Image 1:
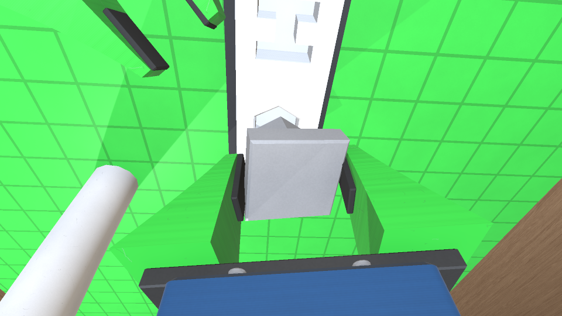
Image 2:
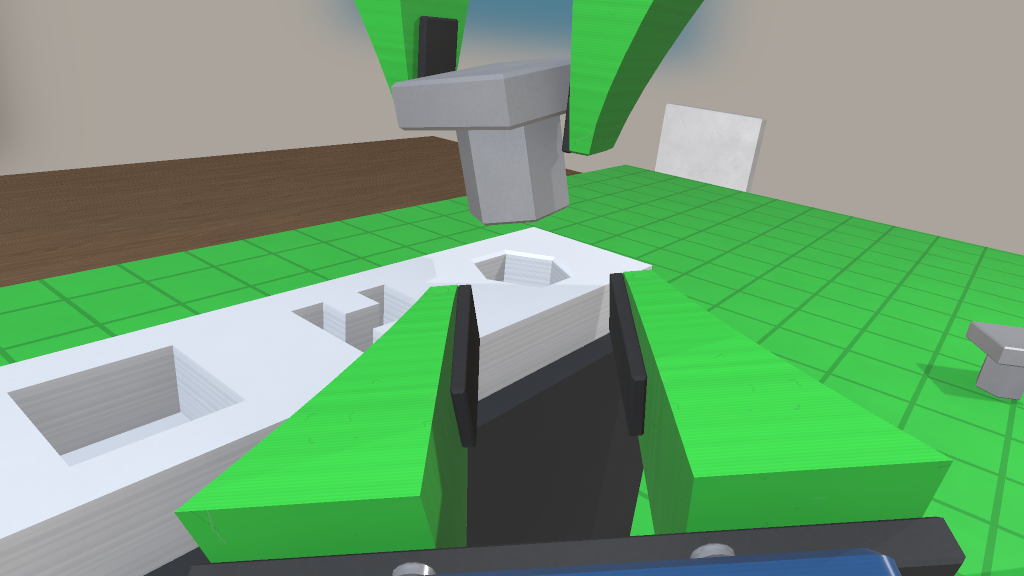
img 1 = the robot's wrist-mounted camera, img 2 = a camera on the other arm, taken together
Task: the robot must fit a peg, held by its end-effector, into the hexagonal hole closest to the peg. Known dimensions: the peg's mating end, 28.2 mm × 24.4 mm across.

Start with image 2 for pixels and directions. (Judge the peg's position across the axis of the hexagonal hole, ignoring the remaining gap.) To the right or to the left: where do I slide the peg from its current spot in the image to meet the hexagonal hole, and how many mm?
To the right, 2.7 mm
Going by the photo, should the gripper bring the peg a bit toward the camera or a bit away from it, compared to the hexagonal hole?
A bit away from the camera, 3.6 mm.
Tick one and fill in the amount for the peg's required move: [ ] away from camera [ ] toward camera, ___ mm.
Away from camera, 3.6 mm
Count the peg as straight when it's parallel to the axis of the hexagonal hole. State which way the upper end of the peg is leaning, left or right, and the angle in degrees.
Left, 13.1 degrees
